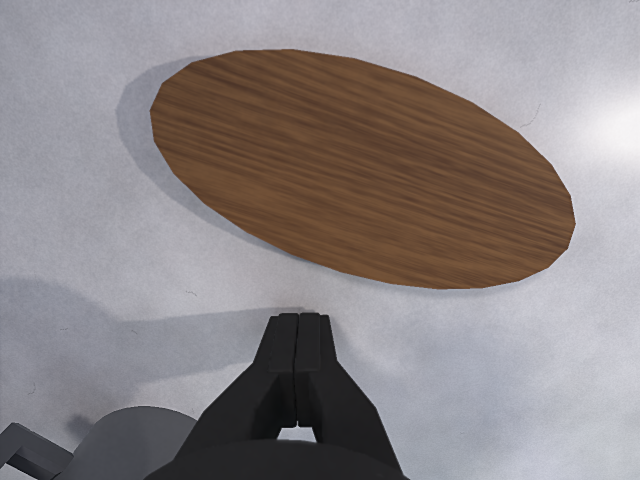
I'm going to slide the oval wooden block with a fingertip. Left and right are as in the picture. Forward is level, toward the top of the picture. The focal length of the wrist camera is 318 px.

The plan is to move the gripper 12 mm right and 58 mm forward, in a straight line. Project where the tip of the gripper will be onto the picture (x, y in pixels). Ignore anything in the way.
(331, 201)

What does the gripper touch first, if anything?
The oval wooden block
